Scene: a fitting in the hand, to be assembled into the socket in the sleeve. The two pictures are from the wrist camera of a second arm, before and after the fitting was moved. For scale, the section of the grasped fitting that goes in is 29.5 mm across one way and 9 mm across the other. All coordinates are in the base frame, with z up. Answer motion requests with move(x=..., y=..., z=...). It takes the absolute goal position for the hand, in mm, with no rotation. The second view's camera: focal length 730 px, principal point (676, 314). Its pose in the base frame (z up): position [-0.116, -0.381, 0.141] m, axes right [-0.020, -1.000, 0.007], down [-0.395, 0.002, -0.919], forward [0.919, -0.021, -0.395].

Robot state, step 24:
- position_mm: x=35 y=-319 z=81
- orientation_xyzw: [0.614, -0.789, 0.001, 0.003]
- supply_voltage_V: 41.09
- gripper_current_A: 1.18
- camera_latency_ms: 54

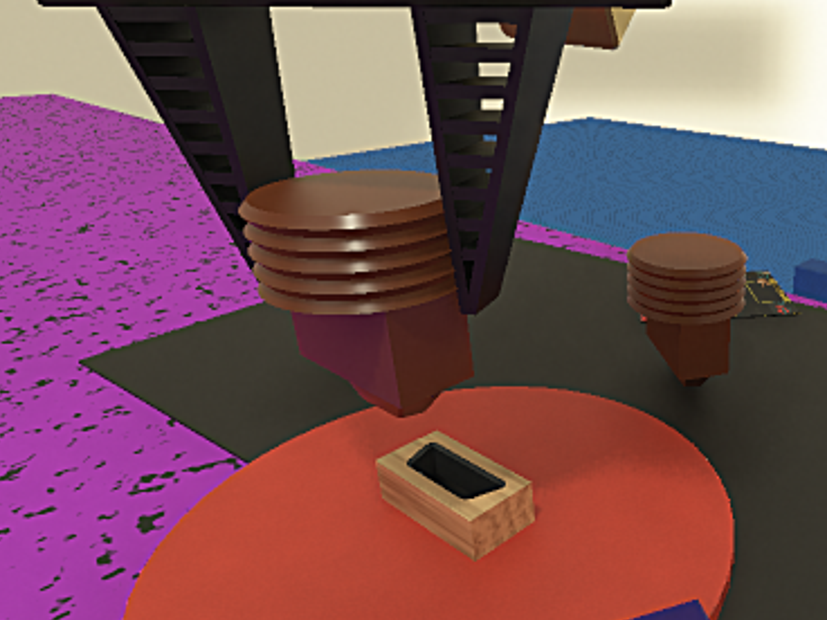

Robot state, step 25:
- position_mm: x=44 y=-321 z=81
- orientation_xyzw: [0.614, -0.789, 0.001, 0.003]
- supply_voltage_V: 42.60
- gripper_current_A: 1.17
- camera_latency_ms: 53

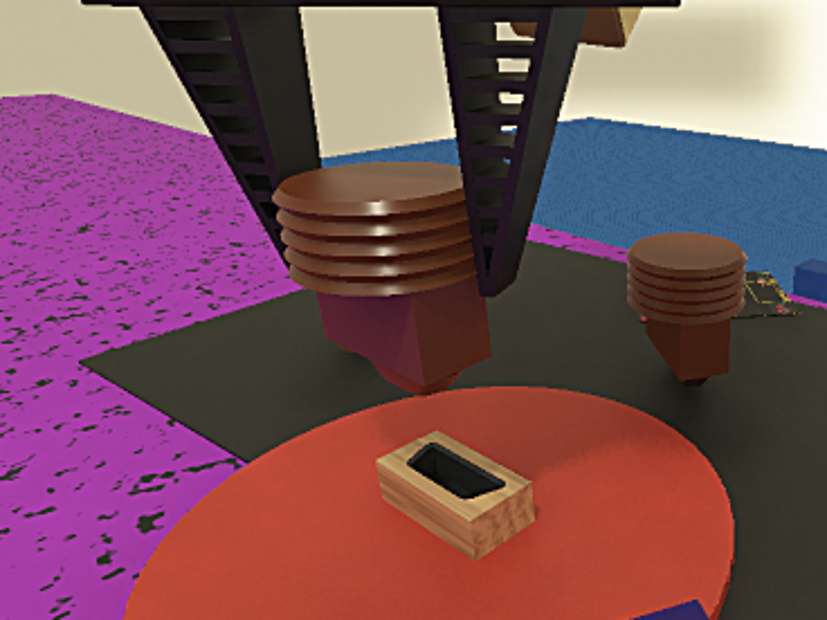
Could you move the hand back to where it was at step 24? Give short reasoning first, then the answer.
Now at x=44 y=-321 z=81
Move by x=-9 y=2 z=0
x: 44 - 9 = 35
y: -321 + 2 = -319
z: 81 + 0 = 81
=> move(x=35, y=-319, z=81)
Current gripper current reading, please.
1.17 A
